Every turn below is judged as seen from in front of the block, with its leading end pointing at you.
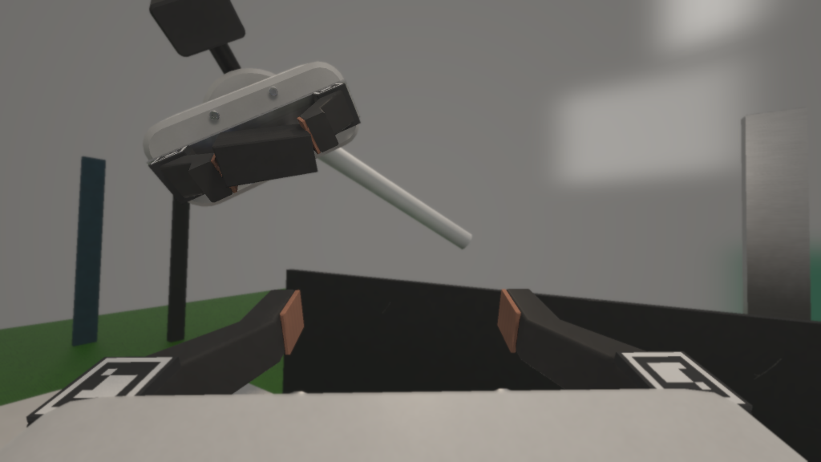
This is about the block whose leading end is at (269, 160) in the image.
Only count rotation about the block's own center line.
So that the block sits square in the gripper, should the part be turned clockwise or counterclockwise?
Counterclockwise
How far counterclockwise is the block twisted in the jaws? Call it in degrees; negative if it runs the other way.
-16
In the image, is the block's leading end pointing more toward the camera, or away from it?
Toward
